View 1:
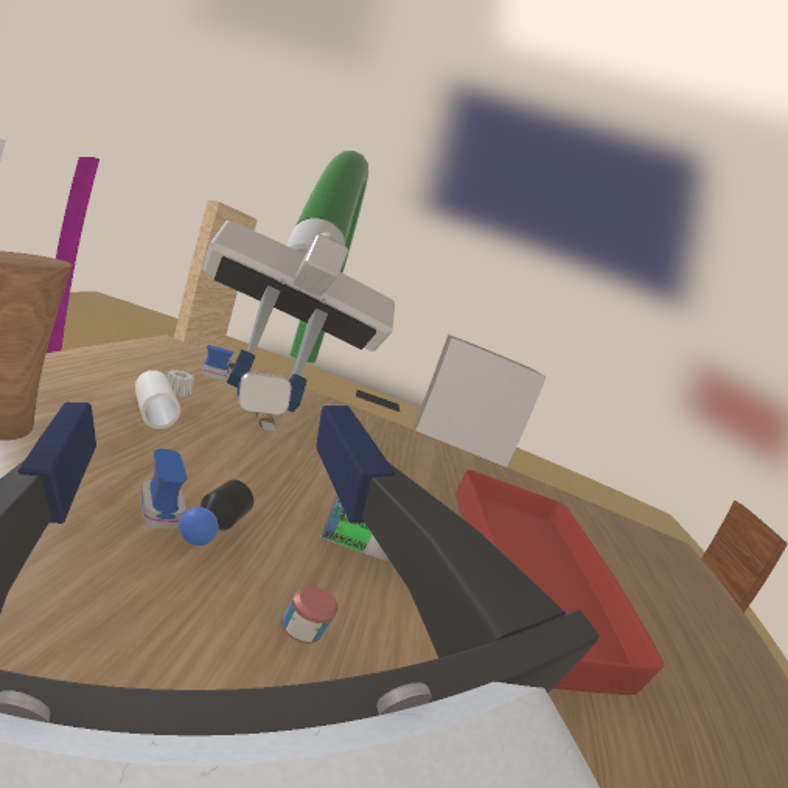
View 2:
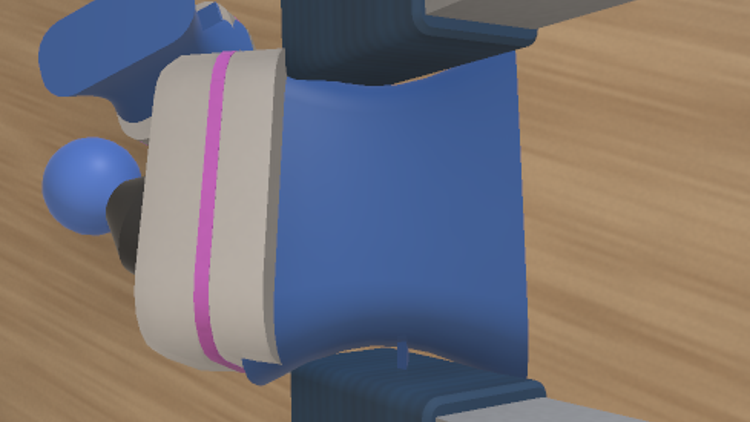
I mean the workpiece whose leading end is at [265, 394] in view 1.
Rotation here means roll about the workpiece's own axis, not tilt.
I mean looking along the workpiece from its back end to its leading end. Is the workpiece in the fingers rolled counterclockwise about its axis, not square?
no
